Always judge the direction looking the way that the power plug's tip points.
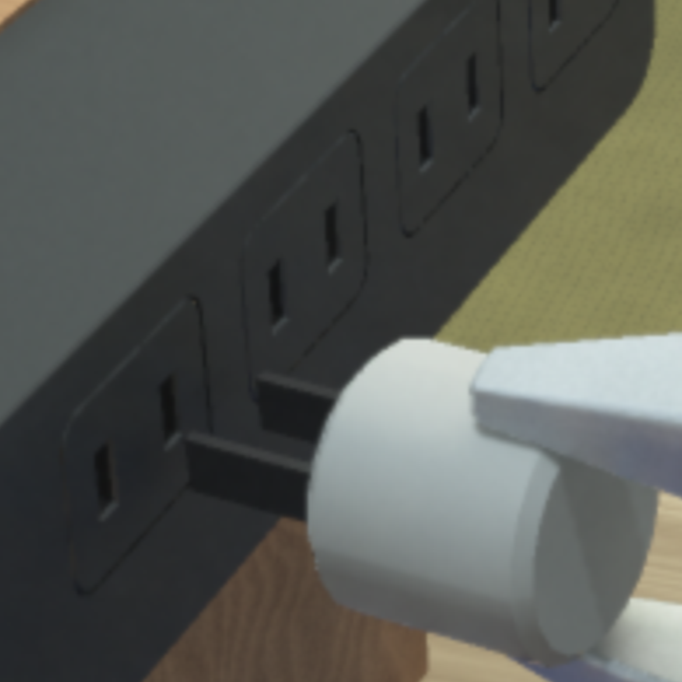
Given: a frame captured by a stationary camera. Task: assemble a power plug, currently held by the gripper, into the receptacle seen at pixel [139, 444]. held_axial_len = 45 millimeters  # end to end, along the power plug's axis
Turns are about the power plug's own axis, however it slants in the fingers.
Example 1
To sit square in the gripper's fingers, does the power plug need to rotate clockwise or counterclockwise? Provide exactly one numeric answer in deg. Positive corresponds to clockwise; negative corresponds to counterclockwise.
-13

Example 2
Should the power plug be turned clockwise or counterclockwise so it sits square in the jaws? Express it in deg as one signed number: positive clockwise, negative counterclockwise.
-13
